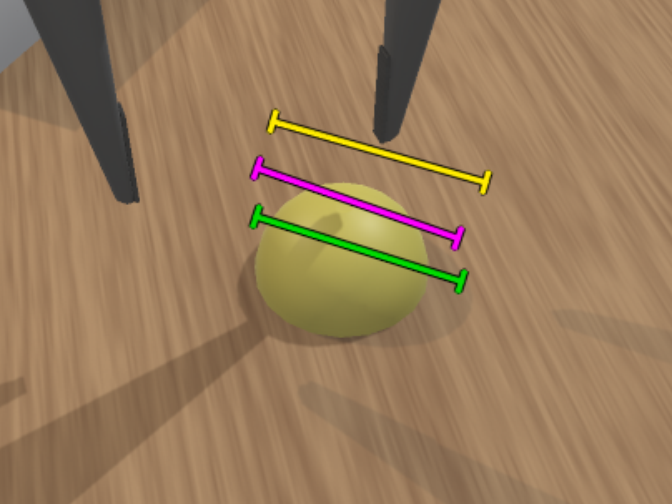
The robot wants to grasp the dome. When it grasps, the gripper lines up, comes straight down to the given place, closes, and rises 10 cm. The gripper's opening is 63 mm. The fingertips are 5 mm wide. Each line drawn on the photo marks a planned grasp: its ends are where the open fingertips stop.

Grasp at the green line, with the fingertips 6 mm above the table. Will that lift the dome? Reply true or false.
true
